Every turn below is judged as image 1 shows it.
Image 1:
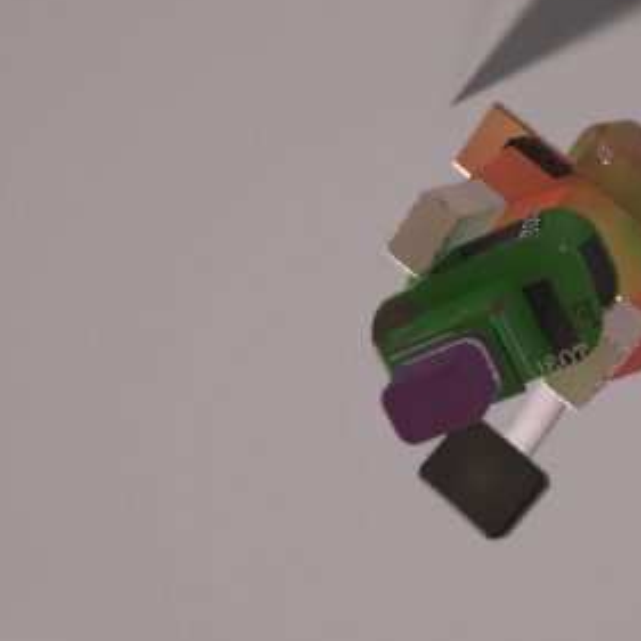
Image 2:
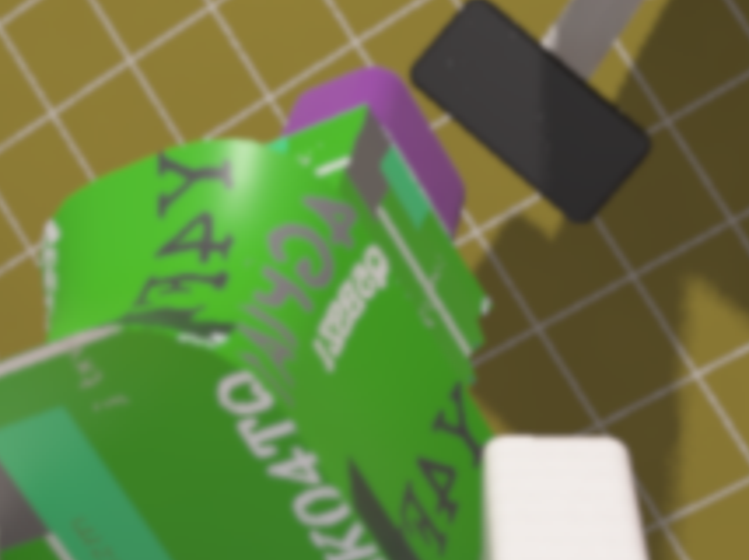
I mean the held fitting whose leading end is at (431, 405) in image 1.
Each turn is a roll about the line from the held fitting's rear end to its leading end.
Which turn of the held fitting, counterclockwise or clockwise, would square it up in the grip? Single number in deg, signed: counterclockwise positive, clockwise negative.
30
